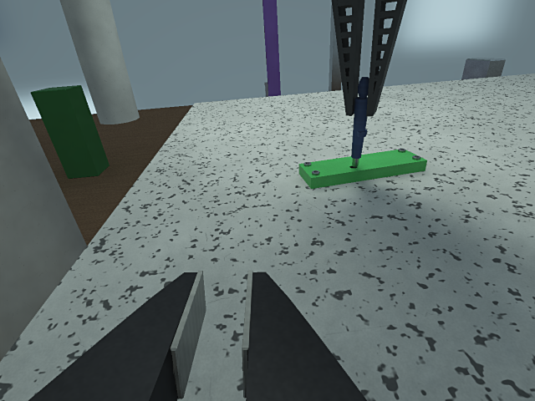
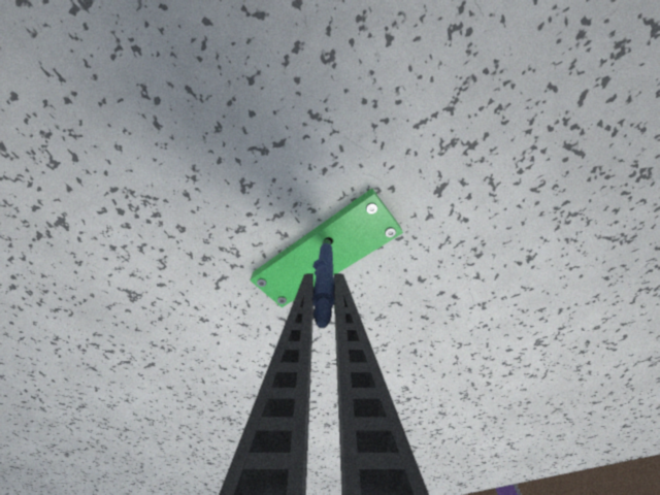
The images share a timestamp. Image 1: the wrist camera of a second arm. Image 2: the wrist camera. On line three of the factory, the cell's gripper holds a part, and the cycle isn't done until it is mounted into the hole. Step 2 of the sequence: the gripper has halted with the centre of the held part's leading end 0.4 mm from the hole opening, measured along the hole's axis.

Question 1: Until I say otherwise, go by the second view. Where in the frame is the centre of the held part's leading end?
[326, 241]

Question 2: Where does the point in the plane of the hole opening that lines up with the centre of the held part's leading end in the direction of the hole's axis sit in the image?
[326, 241]

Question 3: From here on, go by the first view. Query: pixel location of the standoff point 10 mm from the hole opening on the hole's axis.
[354, 154]

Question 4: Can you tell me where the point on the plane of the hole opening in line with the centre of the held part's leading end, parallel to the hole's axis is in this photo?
[354, 167]

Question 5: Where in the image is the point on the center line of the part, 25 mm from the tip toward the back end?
[358, 134]

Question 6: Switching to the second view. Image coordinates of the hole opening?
[328, 241]

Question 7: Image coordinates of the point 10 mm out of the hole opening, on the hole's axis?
[328, 250]

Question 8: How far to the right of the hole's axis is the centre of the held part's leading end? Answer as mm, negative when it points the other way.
-1.1

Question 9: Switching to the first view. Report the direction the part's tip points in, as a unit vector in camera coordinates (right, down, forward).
[0.04, 0.87, 0.49]

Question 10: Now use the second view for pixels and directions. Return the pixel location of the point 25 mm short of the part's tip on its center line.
[325, 267]

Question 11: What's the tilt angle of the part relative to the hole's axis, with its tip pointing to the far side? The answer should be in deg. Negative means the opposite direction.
0.0

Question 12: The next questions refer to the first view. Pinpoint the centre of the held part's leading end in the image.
[355, 166]

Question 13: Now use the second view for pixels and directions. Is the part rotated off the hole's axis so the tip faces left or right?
Right

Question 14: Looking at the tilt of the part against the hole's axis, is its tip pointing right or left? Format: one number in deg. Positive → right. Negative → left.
1.6

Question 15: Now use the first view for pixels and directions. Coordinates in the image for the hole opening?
[353, 167]

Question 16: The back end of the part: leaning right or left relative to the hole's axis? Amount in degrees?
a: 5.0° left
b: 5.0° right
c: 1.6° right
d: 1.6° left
c

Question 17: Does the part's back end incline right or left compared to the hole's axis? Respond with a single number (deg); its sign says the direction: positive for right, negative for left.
1.6
